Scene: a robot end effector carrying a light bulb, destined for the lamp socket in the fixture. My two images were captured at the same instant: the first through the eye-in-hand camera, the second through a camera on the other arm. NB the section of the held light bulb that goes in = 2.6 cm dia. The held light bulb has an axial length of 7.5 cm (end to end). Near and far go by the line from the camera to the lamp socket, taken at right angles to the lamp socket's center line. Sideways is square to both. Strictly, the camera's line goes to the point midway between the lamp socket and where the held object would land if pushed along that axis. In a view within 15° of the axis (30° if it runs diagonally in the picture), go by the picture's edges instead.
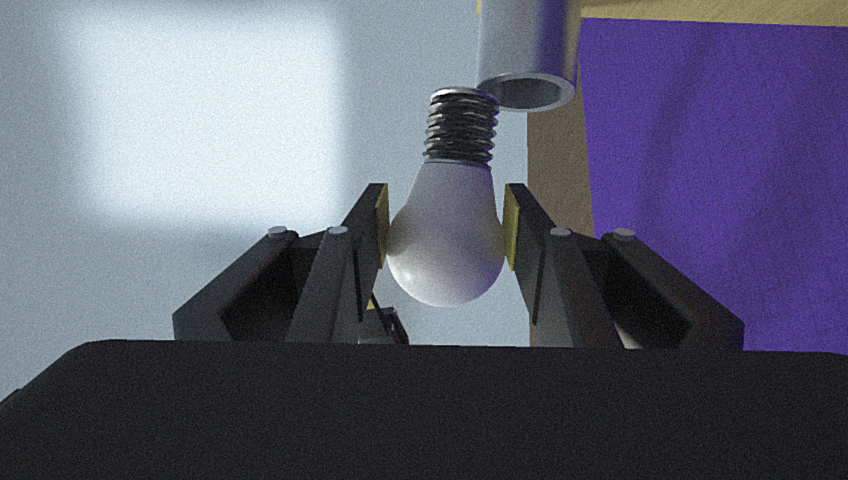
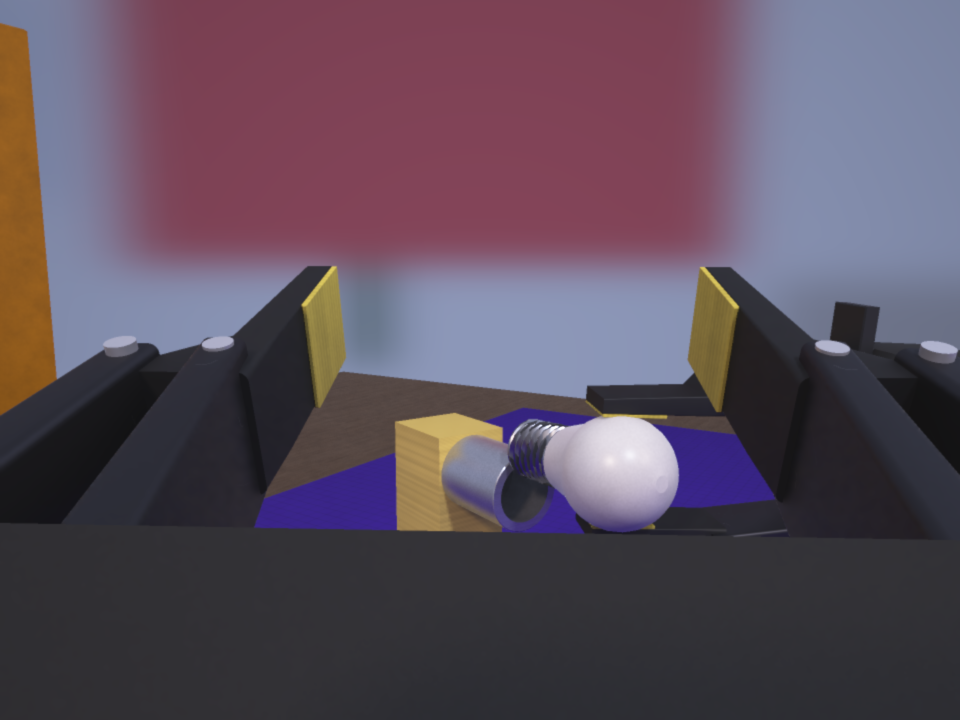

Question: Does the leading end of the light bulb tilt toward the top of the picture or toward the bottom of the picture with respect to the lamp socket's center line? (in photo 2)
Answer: Down
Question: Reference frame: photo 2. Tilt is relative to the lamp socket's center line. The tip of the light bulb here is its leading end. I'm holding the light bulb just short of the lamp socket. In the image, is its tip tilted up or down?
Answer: Down
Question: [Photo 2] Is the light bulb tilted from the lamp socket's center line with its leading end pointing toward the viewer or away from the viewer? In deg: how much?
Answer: Away, 4°
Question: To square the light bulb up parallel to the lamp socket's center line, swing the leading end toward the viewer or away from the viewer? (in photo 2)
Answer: Toward
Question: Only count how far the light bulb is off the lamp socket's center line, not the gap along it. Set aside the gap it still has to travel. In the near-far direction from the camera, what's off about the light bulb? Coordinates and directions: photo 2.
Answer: It's too near the camera.
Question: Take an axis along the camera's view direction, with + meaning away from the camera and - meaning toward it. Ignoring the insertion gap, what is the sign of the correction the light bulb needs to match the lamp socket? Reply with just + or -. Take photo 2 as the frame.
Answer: +
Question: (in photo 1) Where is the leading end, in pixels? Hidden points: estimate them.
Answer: [465, 99]
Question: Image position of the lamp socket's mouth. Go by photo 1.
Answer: [523, 94]
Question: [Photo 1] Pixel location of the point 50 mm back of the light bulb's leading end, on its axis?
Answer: [446, 237]
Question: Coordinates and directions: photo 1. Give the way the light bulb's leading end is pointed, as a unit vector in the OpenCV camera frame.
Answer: [0.13, -0.99, 0.00]
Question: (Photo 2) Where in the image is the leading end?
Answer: [530, 448]
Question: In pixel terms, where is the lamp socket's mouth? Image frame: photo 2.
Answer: [525, 492]
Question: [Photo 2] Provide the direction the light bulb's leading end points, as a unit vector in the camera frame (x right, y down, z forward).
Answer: [-0.54, -0.06, 0.84]
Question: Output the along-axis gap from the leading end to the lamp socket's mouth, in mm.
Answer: 3 mm
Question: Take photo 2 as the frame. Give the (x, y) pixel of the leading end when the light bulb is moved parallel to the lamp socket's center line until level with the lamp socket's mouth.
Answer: [526, 446]
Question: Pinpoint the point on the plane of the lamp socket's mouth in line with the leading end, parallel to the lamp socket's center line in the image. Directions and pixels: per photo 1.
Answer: [465, 91]
